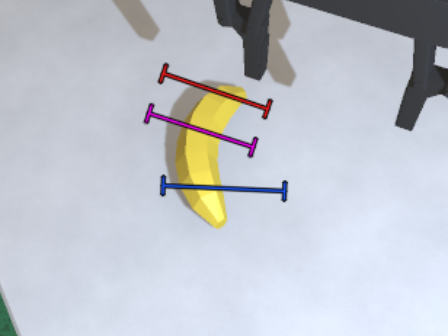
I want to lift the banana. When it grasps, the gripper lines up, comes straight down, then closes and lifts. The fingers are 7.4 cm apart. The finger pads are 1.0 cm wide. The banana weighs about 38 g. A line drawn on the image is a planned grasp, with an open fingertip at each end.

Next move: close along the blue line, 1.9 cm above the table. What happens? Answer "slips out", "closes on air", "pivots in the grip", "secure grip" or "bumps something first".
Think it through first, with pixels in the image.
Open fingertips: (163, 185) and (284, 191)
Way in: clear.
The fingers overlap it by 0.3 cm from their tips.
They meet a corner or a slope.
That's too steep for friction to hold.
Answer: slips out
